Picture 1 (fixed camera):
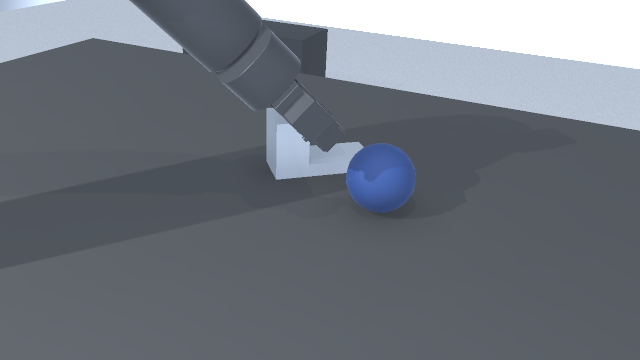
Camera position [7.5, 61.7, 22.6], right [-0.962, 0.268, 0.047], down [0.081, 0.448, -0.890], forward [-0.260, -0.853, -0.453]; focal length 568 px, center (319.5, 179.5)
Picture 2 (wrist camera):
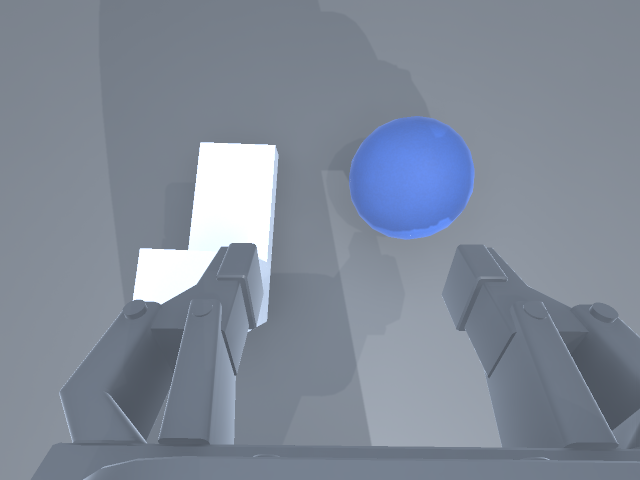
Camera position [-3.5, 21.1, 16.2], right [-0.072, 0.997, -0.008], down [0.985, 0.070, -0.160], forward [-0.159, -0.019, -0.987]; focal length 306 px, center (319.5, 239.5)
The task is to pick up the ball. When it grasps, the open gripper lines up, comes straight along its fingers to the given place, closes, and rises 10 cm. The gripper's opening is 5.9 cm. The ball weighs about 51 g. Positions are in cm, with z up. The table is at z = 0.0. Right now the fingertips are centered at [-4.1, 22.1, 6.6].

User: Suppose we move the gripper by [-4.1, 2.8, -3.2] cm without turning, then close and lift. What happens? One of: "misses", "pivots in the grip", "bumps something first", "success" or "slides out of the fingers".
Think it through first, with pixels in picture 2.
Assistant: Open fingertips: [348, 185] and [483, 186]
Their height above the table: 3.4 cm
Way in: clear.
The fingers overlap it by 1.9 cm from their tips.
Width at the pads: 5.1 cm
Once gripped, the pads press on it about 15° from head-on.
Weight: about 51 g
Center of mass: [408, 180]
The pads can hold that.
Answer: success

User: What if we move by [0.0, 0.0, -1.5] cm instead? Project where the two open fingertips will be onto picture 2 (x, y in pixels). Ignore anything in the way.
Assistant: [268, 272] and [431, 273]

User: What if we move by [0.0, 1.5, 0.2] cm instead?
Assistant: [308, 273] and [501, 274]

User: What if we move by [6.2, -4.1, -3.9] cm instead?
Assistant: [164, 419] and [307, 421]

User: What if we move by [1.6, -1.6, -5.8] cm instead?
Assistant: [248, 308] and [367, 309]
